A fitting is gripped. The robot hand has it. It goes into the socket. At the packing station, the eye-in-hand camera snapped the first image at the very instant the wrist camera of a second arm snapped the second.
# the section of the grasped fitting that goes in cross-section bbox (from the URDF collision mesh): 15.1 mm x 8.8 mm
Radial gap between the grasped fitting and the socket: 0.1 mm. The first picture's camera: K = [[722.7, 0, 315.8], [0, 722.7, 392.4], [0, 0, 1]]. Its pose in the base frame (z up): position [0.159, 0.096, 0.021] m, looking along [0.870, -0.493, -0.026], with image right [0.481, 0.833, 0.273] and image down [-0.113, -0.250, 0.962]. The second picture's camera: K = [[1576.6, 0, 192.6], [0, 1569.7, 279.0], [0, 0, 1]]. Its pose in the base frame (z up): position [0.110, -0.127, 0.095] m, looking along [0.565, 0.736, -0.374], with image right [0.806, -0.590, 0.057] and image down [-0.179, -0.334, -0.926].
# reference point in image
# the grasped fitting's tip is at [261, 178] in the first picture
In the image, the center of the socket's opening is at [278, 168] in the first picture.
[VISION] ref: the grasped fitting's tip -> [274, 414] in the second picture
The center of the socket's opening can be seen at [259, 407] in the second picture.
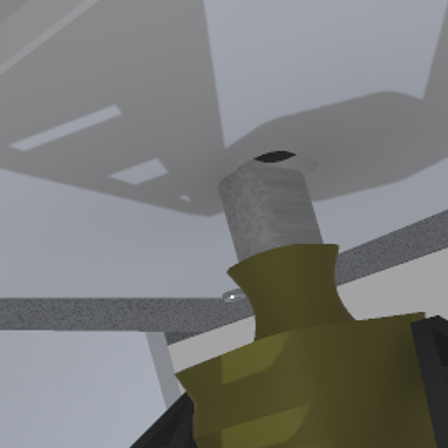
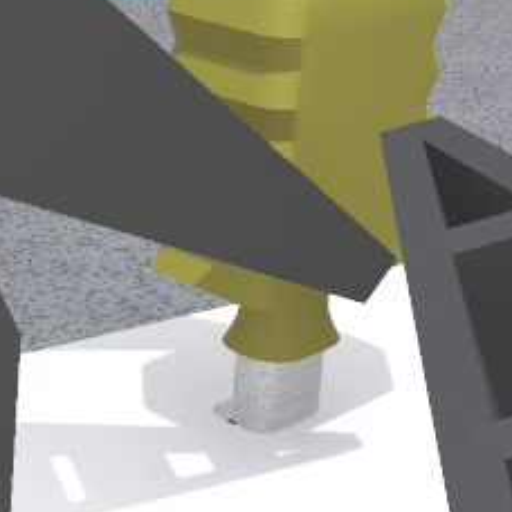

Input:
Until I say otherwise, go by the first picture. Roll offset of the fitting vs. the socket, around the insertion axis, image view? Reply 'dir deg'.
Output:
ccw 10

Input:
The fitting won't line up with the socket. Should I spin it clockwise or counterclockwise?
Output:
Spin it 10° clockwise.

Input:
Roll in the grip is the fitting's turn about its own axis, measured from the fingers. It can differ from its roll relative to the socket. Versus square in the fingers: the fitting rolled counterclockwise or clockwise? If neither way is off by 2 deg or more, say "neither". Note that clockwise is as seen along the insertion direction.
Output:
Counterclockwise

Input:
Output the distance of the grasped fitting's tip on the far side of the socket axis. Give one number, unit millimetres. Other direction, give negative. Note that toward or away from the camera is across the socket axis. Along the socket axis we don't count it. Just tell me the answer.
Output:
1.9

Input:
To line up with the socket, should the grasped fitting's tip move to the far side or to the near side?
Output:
Near side

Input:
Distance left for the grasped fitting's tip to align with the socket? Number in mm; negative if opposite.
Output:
-3.0

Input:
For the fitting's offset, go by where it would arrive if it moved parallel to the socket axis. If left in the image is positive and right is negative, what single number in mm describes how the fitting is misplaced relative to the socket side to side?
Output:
+3.0 mm
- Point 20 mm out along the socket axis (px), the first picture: [313, 293]
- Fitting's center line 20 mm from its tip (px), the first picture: [295, 301]
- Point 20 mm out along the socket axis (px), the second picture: [269, 291]
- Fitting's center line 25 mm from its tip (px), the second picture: [287, 268]
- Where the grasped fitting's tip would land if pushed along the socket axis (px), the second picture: [274, 415]
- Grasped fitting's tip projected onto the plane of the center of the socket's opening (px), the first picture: [260, 177]
